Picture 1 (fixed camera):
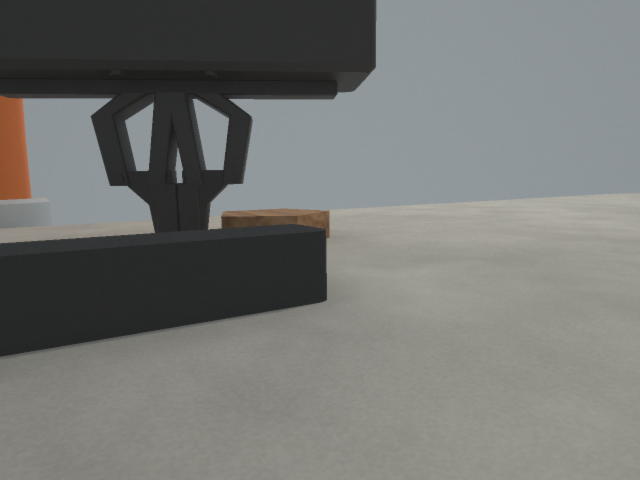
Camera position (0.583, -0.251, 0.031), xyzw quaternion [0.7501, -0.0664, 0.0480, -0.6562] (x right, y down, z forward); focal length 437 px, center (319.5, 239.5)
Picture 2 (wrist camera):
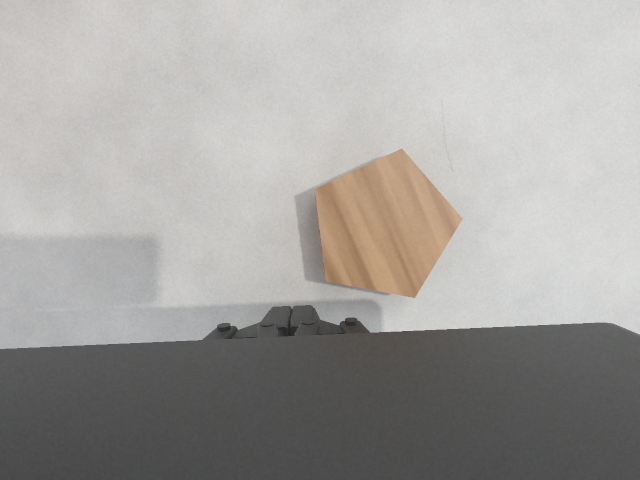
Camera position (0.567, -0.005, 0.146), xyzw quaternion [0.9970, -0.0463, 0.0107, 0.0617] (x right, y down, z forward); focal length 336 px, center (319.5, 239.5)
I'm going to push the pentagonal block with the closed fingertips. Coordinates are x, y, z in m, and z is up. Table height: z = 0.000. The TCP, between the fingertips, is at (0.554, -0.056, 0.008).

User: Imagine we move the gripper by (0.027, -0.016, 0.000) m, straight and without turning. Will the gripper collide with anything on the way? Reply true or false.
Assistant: false

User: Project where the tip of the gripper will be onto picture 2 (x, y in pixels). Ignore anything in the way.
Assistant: (358, 351)

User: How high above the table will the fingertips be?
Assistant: 0.008 m
